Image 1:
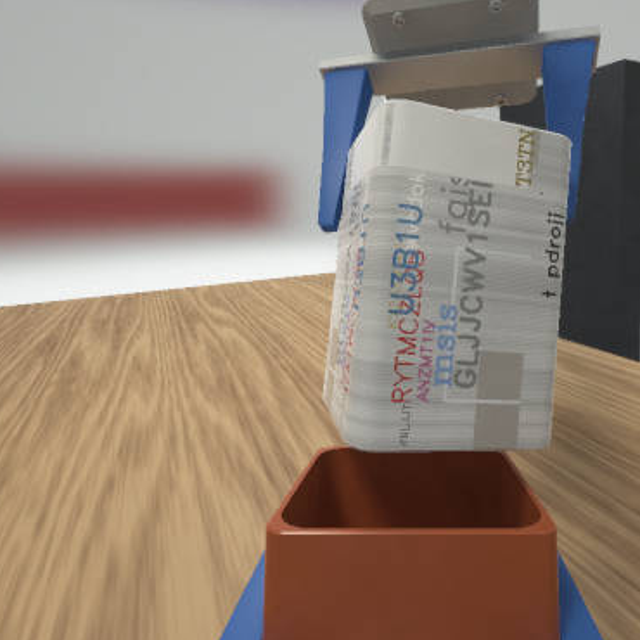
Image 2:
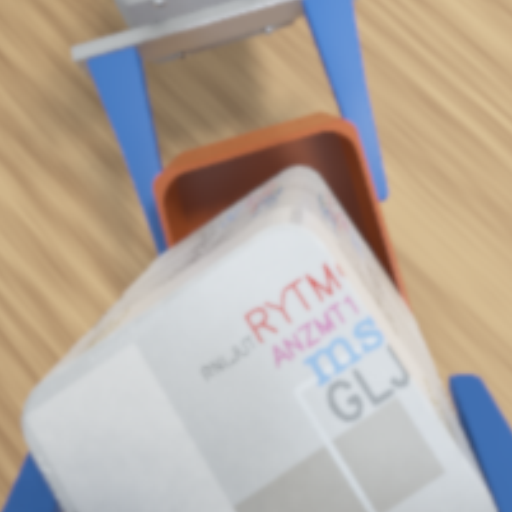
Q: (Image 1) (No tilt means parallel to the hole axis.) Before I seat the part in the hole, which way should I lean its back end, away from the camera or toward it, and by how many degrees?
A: Away from the camera, by 2 degrees.

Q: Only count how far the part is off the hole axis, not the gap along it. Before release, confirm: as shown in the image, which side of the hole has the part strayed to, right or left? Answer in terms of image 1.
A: Right

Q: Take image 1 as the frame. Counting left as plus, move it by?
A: 3.7 mm

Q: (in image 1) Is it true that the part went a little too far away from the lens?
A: Yes

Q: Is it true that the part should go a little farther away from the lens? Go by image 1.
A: No

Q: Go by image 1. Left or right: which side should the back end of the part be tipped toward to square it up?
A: Left
